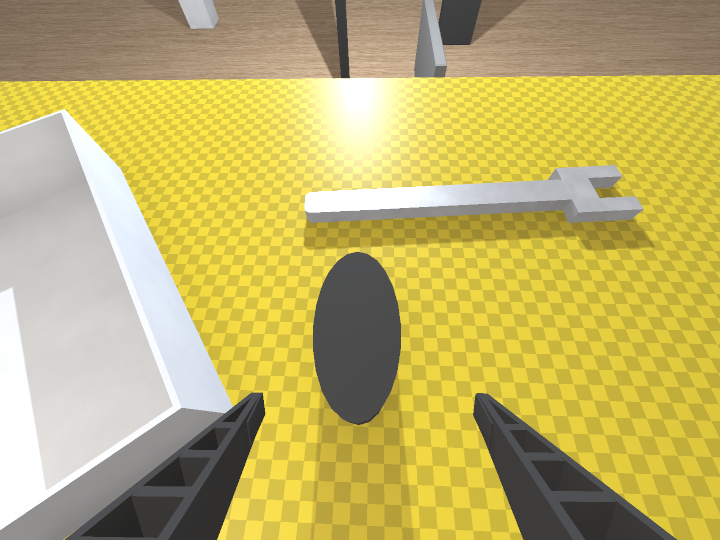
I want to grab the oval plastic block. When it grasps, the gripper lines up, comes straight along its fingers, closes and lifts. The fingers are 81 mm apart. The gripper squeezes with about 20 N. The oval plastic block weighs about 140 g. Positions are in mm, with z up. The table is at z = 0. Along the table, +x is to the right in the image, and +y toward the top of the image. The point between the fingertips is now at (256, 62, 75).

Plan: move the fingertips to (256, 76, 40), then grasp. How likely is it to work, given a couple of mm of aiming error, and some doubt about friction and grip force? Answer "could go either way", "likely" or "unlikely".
could go either way
